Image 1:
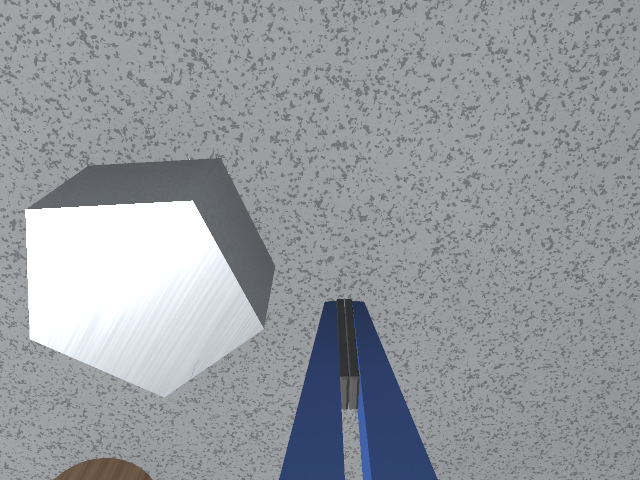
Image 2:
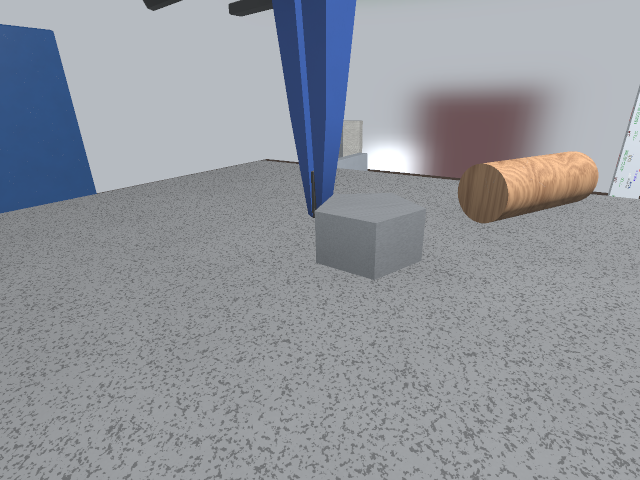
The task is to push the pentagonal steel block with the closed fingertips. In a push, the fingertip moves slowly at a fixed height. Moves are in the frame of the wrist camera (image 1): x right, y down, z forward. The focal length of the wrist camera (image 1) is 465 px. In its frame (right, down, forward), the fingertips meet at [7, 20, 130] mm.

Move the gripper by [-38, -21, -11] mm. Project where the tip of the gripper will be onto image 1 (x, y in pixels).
[198, 236]

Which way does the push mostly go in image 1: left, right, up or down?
left

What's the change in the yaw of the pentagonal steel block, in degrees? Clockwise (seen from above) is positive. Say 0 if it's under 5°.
-23

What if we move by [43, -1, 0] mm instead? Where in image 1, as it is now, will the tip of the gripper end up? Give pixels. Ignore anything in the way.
[496, 307]

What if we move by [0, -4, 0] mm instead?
[343, 297]
